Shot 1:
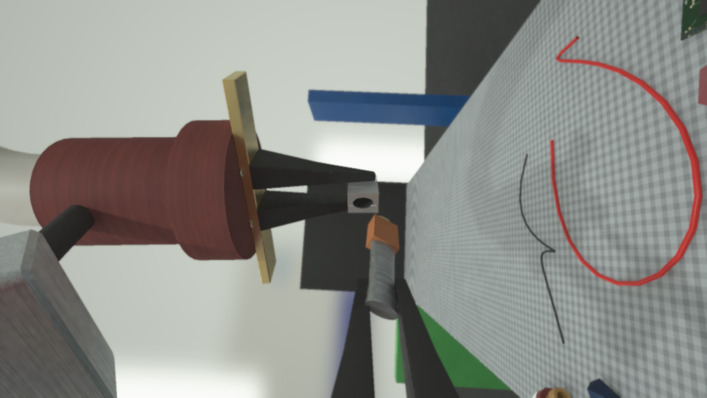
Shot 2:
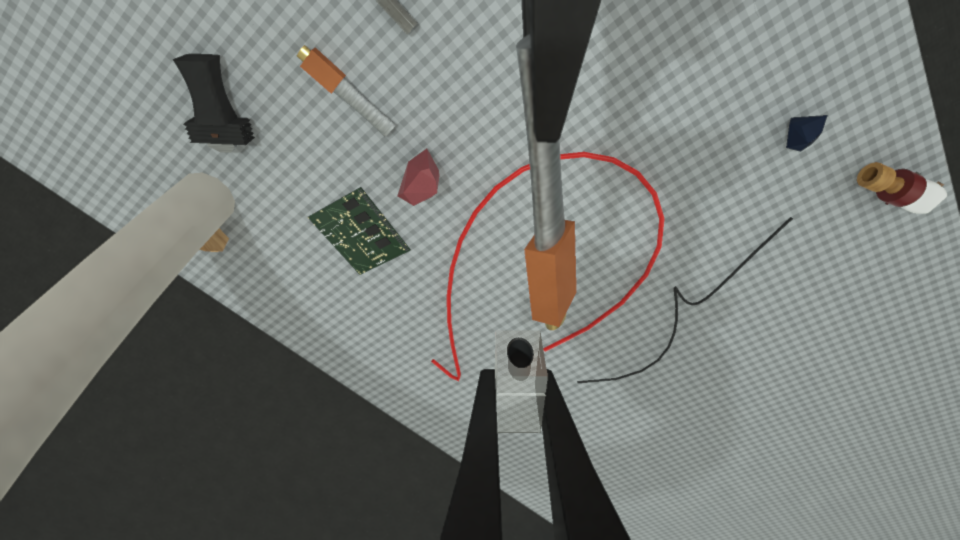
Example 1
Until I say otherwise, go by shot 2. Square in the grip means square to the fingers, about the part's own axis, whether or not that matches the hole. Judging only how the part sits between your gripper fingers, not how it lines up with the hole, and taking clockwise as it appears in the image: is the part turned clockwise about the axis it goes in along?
Yes

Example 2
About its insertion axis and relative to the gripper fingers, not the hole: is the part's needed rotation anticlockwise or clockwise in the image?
anticlockwise

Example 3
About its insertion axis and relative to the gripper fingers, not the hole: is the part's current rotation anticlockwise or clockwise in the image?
clockwise

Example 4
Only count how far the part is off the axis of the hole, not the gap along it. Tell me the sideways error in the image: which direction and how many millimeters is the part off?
Right, 8.8 mm

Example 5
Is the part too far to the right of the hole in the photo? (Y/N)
Y

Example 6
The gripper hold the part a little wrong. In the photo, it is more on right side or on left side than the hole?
Right side

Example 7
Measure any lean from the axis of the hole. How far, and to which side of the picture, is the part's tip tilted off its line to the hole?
8° to the right

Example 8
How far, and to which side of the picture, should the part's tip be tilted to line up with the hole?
8° to the left

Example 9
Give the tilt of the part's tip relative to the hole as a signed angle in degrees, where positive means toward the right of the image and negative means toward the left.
+8°

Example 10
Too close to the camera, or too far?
Too far.

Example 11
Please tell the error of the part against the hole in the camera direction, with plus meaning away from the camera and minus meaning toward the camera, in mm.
+13.1 mm

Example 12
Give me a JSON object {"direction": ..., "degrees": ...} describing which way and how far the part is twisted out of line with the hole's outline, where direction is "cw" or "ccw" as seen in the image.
{"direction": "cw", "degrees": 28}

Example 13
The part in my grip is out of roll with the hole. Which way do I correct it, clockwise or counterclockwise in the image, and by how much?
Counterclockwise, by 28°.

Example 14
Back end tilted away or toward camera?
toward

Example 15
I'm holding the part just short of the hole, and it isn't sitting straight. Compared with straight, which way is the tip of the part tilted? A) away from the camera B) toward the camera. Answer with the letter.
A

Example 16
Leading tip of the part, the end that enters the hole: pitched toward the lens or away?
Away
